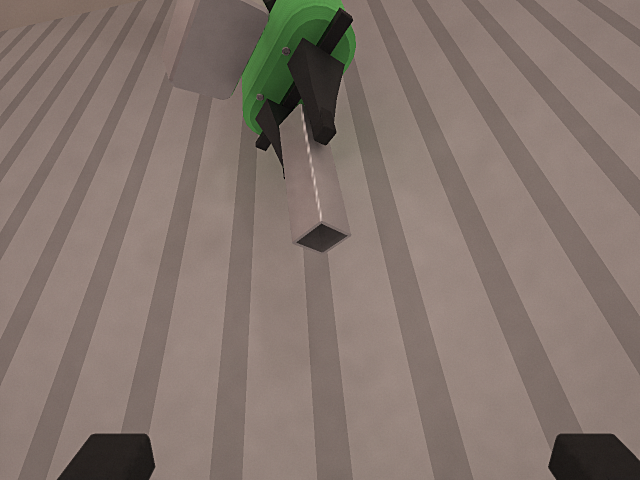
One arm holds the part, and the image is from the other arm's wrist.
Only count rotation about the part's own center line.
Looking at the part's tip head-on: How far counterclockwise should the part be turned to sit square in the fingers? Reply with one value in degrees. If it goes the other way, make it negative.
9
